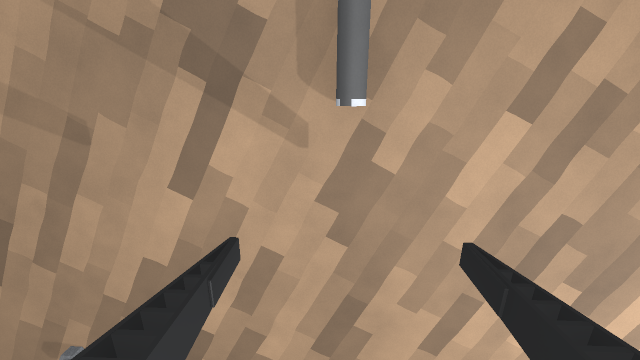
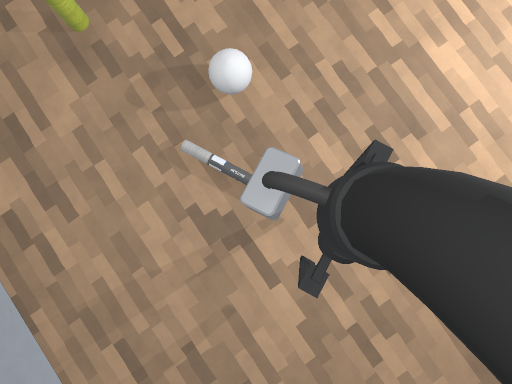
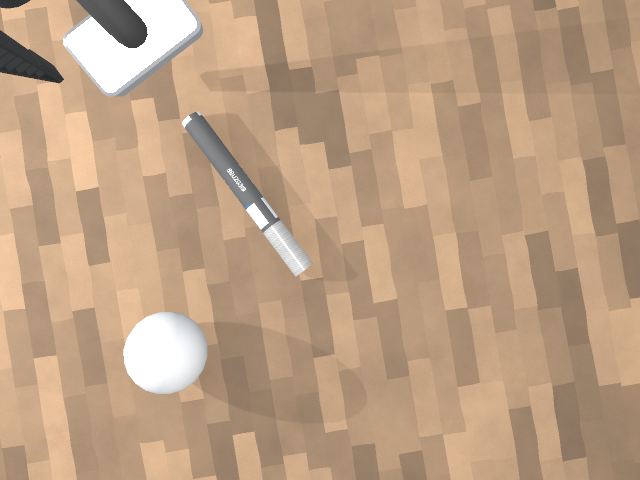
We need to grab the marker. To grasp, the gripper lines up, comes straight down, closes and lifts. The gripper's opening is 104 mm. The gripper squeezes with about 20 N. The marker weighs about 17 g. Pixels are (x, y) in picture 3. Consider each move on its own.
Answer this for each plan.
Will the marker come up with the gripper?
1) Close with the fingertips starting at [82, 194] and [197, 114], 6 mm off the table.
No.
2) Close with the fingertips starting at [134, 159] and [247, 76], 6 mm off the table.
Yes.
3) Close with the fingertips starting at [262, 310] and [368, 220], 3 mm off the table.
Yes.
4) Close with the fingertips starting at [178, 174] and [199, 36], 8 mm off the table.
No.
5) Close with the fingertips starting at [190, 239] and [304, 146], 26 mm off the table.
No.
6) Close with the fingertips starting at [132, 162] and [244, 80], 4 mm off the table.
Yes.
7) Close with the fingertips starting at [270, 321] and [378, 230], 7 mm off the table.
No.
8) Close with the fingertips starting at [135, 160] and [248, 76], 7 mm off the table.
Yes.
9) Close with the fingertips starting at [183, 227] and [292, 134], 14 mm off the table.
No.
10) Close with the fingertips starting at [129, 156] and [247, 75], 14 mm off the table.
No.
